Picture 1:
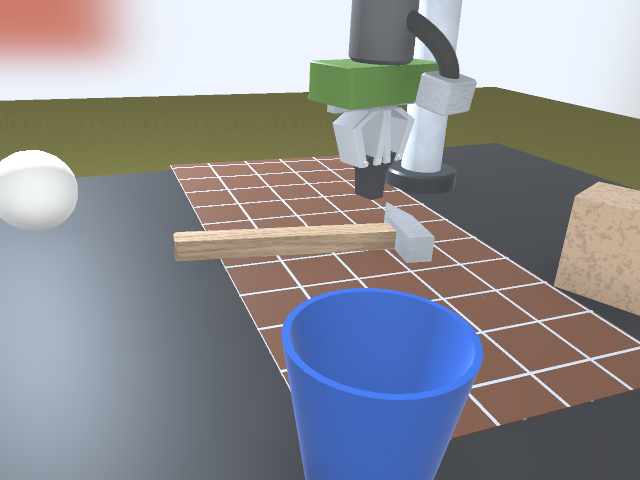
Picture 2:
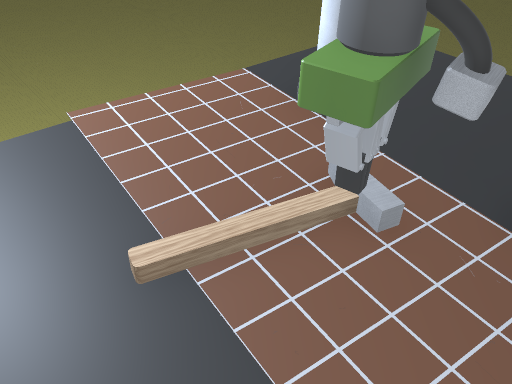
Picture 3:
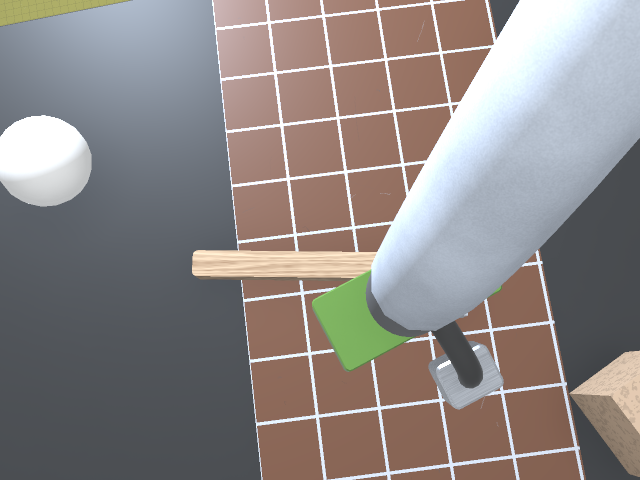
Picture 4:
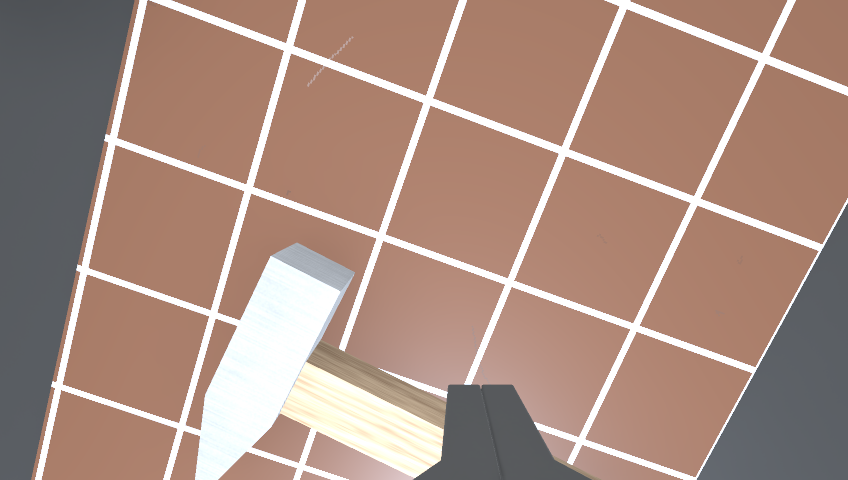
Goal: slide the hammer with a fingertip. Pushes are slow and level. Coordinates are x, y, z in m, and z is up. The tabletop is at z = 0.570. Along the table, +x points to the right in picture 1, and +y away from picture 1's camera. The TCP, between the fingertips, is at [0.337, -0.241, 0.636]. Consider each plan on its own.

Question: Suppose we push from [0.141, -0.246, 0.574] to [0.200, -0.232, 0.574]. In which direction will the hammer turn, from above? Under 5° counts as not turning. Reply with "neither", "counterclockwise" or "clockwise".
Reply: neither

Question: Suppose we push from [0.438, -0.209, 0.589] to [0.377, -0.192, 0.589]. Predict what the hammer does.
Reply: It slides along with almost no turn.

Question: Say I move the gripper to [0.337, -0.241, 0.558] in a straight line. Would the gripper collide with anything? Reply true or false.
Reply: true

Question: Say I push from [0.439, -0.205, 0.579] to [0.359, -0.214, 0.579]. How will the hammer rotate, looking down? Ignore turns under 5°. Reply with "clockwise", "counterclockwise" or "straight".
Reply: clockwise

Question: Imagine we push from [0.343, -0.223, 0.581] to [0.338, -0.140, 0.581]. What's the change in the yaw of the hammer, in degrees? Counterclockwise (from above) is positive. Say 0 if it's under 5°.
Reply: -70

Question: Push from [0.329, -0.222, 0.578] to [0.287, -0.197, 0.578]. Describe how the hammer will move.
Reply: It slides, and turns clockwise by about 20° (seen from above).

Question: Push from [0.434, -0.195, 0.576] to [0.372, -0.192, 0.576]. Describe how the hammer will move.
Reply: It slides along with almost no turn.
